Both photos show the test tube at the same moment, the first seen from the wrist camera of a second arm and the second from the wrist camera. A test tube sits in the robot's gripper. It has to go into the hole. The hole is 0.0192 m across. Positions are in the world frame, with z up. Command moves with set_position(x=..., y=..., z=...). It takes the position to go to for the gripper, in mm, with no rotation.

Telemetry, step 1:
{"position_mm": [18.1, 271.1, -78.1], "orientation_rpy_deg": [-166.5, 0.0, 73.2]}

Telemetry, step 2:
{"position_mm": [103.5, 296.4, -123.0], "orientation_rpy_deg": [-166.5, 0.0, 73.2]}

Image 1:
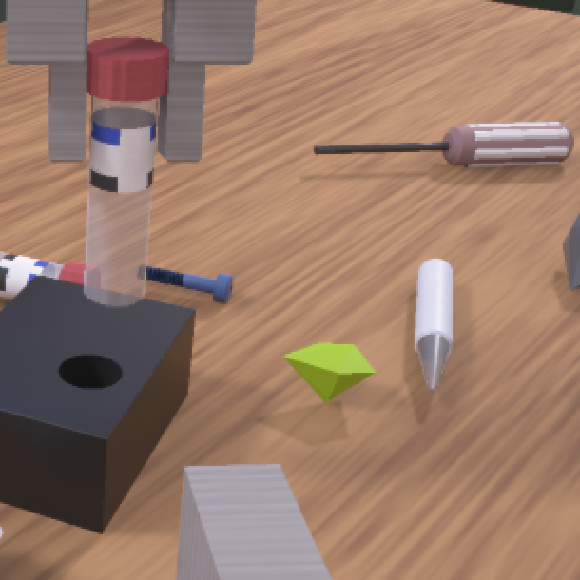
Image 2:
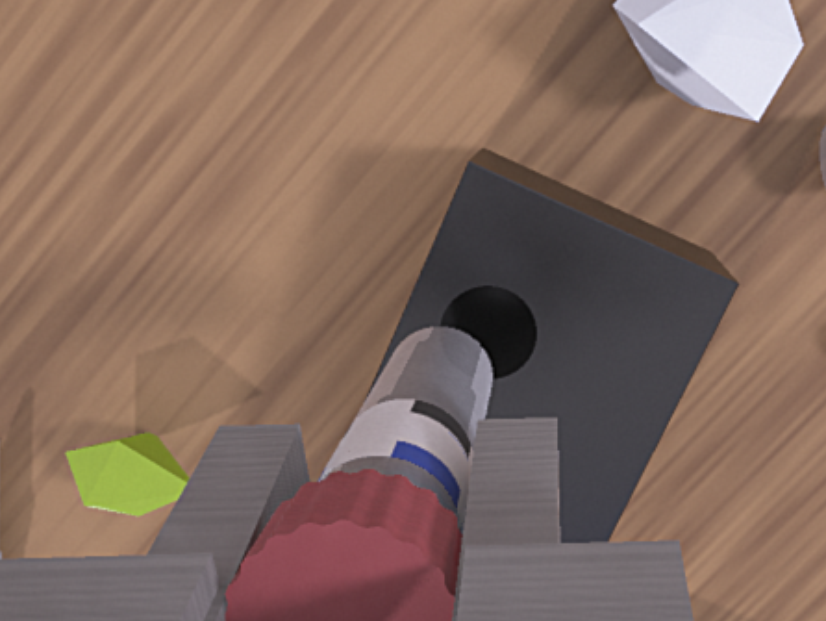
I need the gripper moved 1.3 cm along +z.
set_position(x=103.5, y=296.4, z=-110.0)
